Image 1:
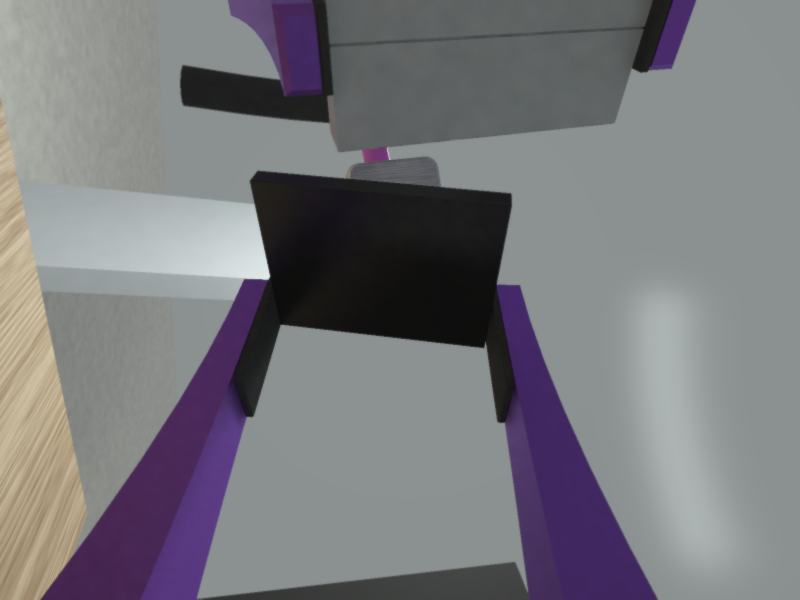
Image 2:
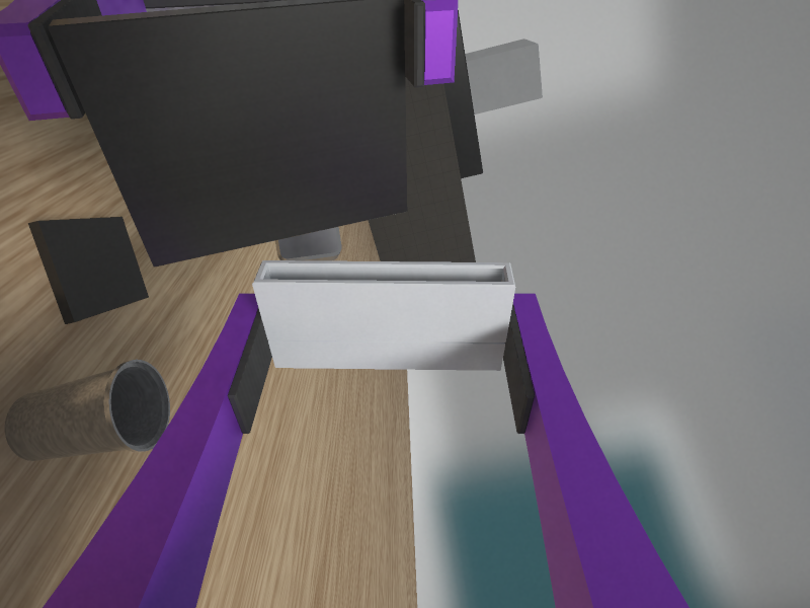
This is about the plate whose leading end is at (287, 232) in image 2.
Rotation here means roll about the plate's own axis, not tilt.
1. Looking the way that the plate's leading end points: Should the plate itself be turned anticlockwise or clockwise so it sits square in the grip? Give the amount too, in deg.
7° clockwise
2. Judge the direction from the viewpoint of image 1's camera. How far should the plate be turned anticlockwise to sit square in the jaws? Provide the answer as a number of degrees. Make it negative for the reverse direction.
7
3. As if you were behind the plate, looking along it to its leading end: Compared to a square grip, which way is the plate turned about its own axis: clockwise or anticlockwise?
Anticlockwise
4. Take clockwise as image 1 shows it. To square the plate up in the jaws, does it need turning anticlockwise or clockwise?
Anticlockwise
